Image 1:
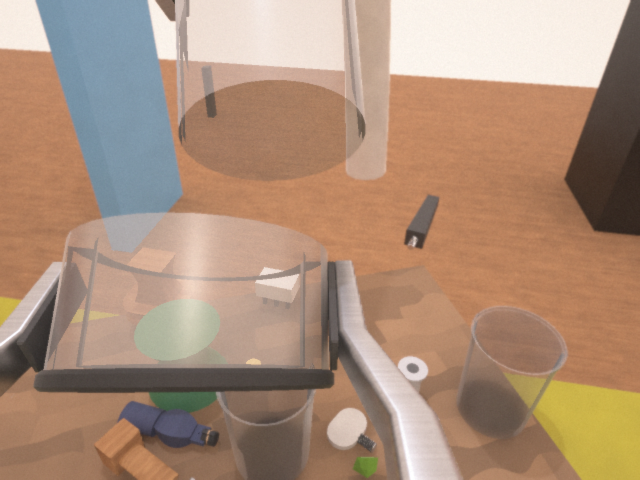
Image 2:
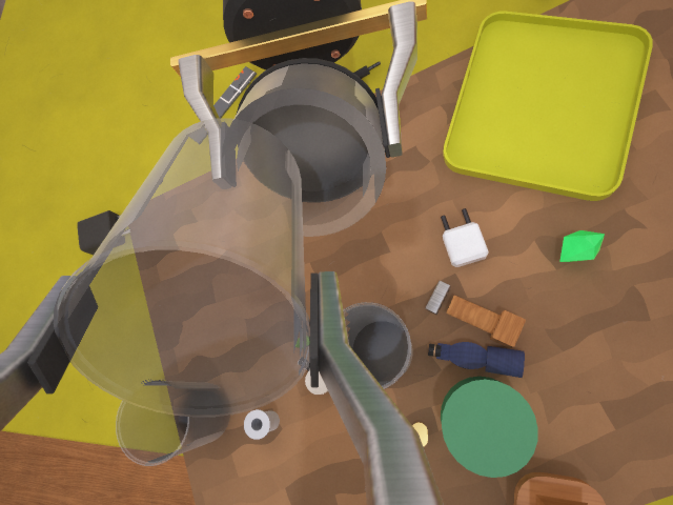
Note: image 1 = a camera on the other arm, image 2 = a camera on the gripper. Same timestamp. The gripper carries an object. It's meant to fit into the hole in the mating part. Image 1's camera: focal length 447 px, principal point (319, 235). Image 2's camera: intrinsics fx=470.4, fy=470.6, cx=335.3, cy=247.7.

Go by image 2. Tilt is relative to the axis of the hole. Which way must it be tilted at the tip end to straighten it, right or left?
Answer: right

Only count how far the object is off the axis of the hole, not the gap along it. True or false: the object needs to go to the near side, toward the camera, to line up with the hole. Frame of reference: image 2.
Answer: False

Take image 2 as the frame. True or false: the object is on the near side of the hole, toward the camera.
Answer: True
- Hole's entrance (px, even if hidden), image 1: (205, 255)
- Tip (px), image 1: (274, 140)
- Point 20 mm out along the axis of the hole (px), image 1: (209, 194)
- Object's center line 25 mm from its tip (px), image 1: (270, 69)
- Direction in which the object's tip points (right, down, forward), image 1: [0.08, 0.94, -0.32]
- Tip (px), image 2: (232, 184)
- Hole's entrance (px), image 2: (303, 170)
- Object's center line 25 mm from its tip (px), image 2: (222, 220)
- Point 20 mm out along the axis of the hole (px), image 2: (299, 193)
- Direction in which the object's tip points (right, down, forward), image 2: [-0.04, -0.61, 0.79]
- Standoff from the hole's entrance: 31 mm
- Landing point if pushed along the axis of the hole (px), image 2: (247, 149)
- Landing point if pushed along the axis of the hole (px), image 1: (271, 240)

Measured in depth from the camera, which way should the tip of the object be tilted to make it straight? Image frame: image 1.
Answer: Away from the camera

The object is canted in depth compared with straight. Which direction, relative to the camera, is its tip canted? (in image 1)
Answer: Toward the camera
